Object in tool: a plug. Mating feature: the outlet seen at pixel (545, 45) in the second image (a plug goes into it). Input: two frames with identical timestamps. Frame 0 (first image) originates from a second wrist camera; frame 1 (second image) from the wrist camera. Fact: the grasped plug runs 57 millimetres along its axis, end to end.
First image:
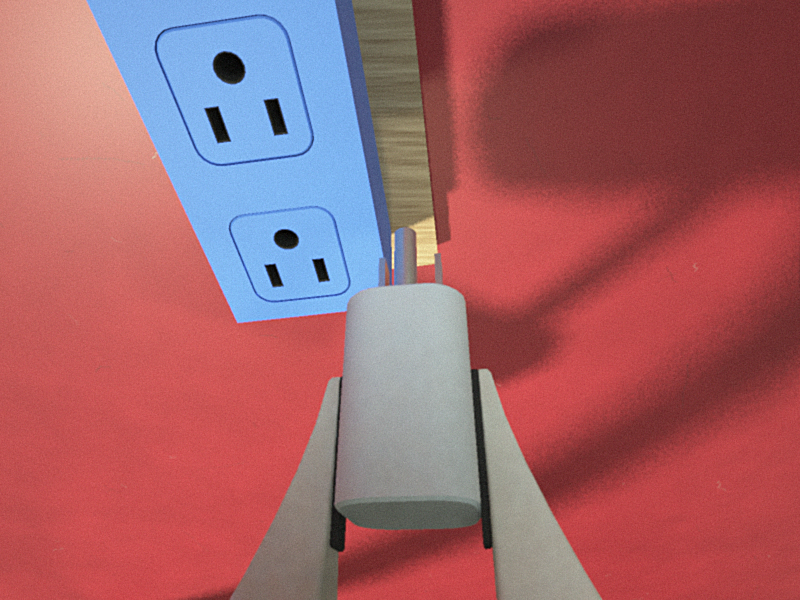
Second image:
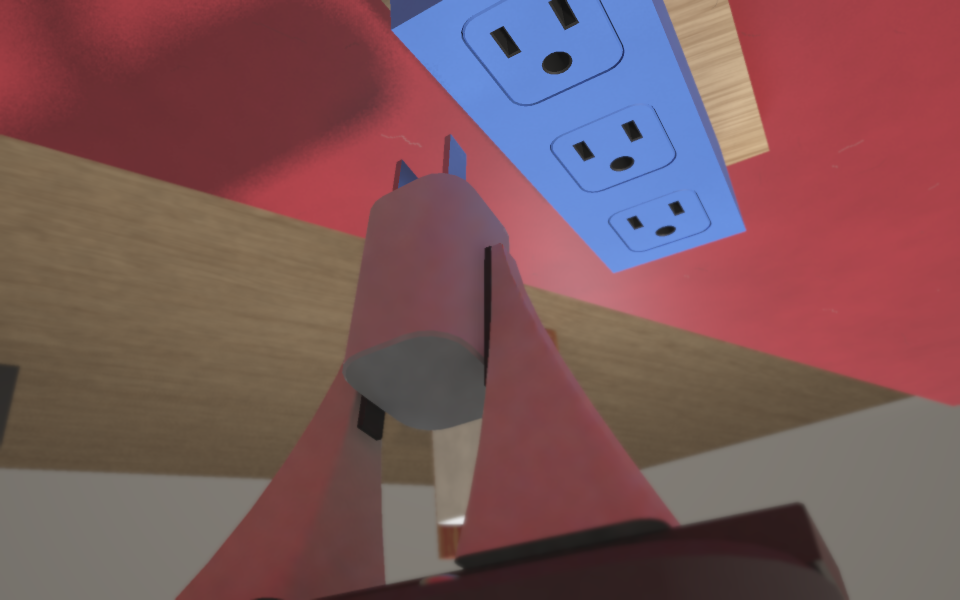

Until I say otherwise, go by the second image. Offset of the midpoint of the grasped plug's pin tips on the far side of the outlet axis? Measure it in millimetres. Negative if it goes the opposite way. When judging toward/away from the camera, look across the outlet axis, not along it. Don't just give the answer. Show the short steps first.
The second image: tip at x=444, y=173, outlet at x=545, y=45
The first image: tip at x=408, y=249, outlet at x=292, y=257
Let g be the gap along the axis, d the offset away from the second image's camera, and s the offset to the right in the second image
s ≈ -24.6 mm
In the second image it looks 21.3 mm out along the axis: 0.69 g + 0.71 d + 0.09 s = 21.3
In the first image it looks -7.5 mm out along the axis: 0.63 g - 0.78 d = -7.5
Solving: g = 13.2 mm, d = 20.3 mm
Answer: 20.3

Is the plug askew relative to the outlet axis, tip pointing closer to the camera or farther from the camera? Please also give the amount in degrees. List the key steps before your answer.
If it were straight, the plug would be seen about 53° from end-on
It's seen about 38° from end-on
Its tail end leans 53 - 38 = 15° closer to the camera, so its tip points farther from the camera
Answer: 15° farther

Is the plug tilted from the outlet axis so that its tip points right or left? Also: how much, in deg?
4° right

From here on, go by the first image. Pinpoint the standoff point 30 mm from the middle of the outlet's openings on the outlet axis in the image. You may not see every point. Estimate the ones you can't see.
x=274, y=342

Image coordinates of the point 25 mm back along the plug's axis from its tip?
x=409, y=348

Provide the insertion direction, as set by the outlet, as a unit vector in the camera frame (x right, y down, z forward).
[-0.02, -0.67, 0.74]

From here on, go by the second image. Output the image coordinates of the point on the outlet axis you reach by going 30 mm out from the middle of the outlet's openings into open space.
x=566, y=164

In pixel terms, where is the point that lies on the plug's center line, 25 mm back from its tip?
x=439, y=252

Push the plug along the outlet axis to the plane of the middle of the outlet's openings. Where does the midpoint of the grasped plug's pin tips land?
x=440, y=127

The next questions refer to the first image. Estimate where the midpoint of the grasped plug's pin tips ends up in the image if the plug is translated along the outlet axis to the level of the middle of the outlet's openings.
x=406, y=216

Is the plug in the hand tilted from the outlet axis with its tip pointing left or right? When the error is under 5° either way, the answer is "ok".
ok
